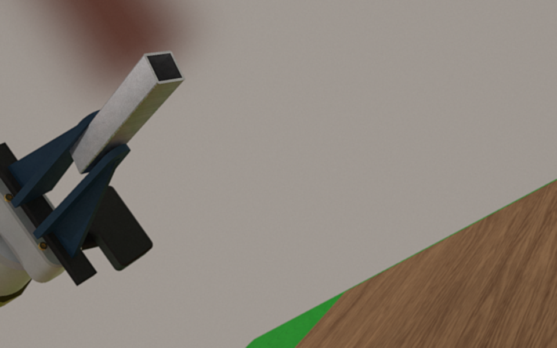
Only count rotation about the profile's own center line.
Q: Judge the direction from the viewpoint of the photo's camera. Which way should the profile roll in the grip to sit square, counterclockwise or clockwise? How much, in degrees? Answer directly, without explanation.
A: 12° counterclockwise
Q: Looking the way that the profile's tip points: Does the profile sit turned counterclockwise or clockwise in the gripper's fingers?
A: counterclockwise
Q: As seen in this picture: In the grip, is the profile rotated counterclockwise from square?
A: no
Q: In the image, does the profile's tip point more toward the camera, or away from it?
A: toward
